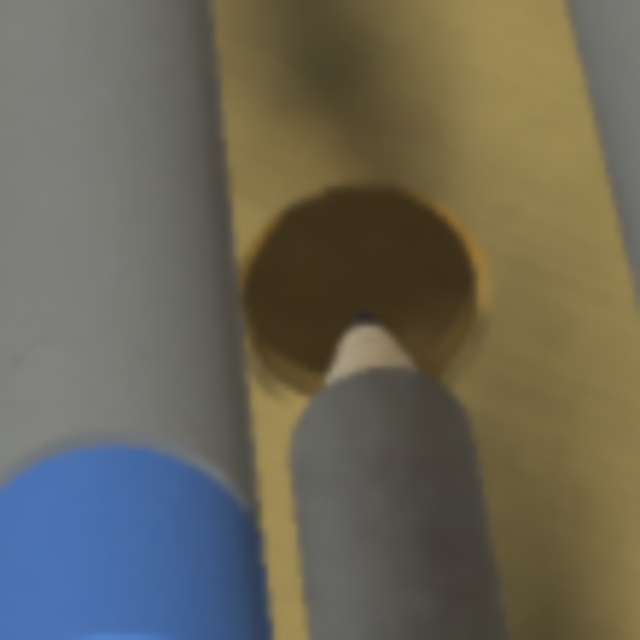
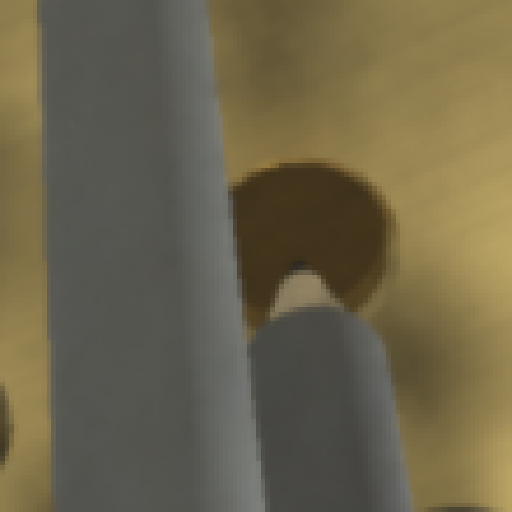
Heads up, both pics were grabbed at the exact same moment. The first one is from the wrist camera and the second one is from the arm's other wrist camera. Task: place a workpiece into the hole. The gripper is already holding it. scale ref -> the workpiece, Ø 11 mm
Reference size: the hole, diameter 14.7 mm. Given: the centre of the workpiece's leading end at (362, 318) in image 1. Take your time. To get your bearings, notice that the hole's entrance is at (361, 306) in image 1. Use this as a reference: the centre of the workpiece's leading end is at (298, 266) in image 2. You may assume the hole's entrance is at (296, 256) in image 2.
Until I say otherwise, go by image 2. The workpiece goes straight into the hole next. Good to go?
Yes. It's lined up and straight, so slide it straight in.
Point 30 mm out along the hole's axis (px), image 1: (397, 566)
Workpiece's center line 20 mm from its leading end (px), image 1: (386, 487)
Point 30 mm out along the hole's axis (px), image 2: (326, 464)
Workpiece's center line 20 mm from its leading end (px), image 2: (317, 402)
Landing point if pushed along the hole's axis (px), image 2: (296, 256)
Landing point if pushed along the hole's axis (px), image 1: (361, 306)
